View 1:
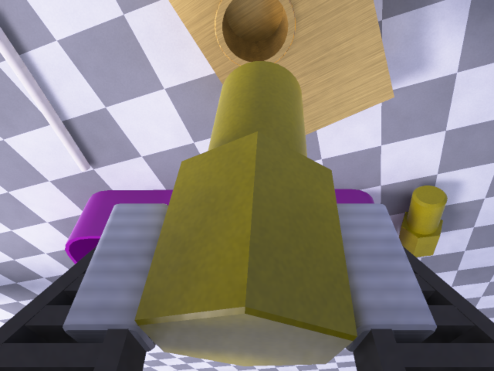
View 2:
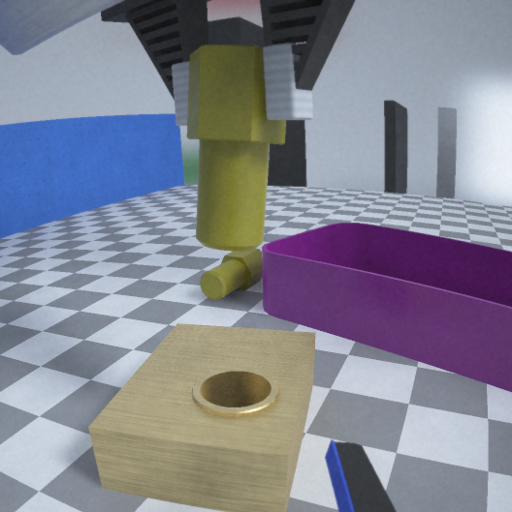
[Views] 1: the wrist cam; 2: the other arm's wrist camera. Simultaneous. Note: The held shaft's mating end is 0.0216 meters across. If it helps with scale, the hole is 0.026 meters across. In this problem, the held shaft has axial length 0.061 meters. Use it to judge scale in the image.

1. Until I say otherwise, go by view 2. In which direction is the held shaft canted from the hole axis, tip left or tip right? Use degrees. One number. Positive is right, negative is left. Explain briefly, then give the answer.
Tip at [229, 244]
50 mm back along its center line: [236, 88]
If it were straight, that would be at [219, 88]
The difference has a component of 17.1 px right
At about 3.31 px/mm, that's 17.1 / 3.31 = 5.2 mm
Its tail end leans asin(5.2 / 50) = 6° that way, so its tip points left
=> -6
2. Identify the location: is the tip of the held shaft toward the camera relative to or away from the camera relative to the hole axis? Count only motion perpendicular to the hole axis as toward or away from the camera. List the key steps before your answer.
View 2: tip at [229, 244], hole at [235, 388]
View 1: tip at [261, 96], hole at [255, 29]
Let g be the gap along the axis, d the offset away from view 2's camera, and s the offset to the right in view 2
s ≈ -0.3 mm
In view 2 it looks 45.9 mm out along the axis: 0.86 g + 0.51 d = 45.9
In view 1 it looks 1.0 mm across the axis (right is positive): 0.65 d - 0.76 s = 1.0
Solving: g = 52.7 mm, d = 1.2 mm
=> away
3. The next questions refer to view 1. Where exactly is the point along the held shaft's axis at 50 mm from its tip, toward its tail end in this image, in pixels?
[249, 269]
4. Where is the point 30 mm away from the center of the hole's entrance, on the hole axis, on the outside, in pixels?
[256, 60]
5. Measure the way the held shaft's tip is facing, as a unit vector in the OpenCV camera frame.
[0.06, -0.77, 0.63]
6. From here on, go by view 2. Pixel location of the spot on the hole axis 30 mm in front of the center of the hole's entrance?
[233, 311]
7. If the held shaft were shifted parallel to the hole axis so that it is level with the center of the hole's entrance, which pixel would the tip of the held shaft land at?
[234, 386]
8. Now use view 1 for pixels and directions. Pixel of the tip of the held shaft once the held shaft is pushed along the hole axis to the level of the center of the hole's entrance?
[257, 30]
